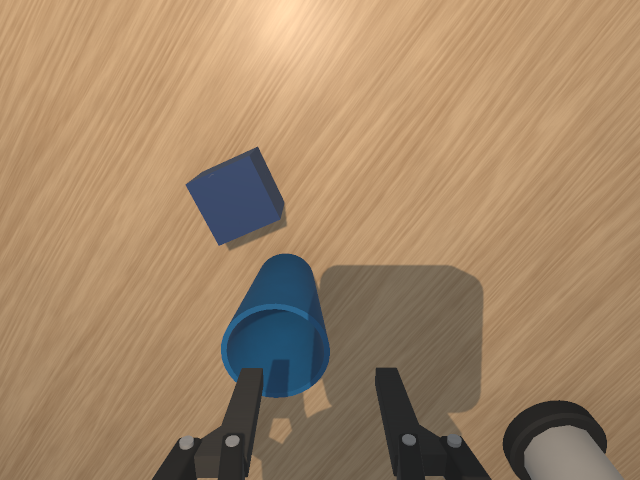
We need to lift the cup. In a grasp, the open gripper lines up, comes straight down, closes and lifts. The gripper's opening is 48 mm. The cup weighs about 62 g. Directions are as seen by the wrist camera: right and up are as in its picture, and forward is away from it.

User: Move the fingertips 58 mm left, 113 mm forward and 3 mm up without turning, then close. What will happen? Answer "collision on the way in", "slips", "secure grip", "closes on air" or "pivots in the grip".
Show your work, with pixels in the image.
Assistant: Open fingertips: [199, 321] and [270, 320]
Their height above the table: 71 mm
Way in: clear.
The fingers overlap it by 37 mm from their tips.
Width at the pads: 7 mm
Once gripped, the pads press on it about 5° from head-on.
Weight: about 62 g
Center of mass: [281, 309], 29 mm horizontally from the middle of where it's gripped
The pads can hold that.
Answer: secure grip
